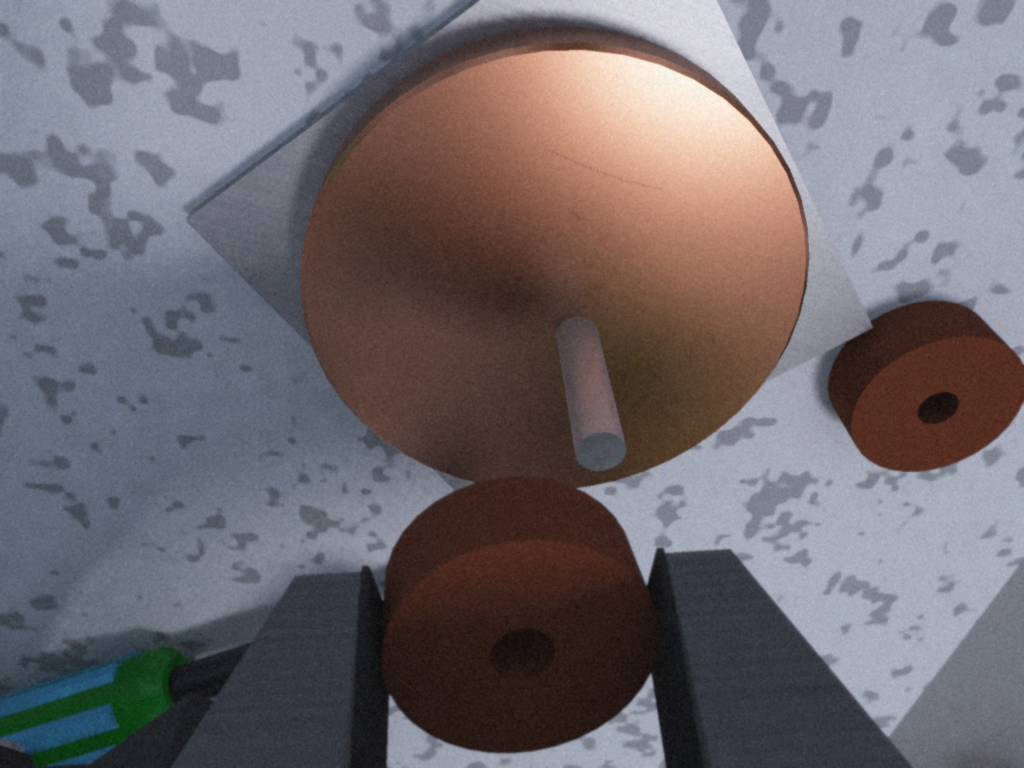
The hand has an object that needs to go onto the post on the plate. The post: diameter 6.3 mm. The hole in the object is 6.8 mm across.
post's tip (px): (600, 451)
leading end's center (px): (510, 581)
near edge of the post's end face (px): (599, 432)
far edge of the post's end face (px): (602, 470)
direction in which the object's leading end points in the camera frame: [-0.11, -0.43, 0.89]
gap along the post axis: 14.0 mm
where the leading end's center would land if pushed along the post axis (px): (505, 496)
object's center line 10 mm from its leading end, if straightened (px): (514, 656)
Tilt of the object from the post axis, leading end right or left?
left
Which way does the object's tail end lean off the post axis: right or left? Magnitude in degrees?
right, 5.2°
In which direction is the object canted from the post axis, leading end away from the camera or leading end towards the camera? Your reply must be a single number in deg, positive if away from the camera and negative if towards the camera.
9.5
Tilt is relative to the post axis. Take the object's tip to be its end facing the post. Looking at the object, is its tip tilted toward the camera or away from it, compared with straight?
away
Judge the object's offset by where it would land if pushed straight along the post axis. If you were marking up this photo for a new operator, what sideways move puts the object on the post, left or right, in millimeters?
Right, 12.6 mm
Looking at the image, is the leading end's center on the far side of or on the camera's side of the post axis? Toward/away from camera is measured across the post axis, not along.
far side
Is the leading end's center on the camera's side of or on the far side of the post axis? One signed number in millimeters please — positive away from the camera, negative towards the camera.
5.6
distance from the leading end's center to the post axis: 13.8 mm
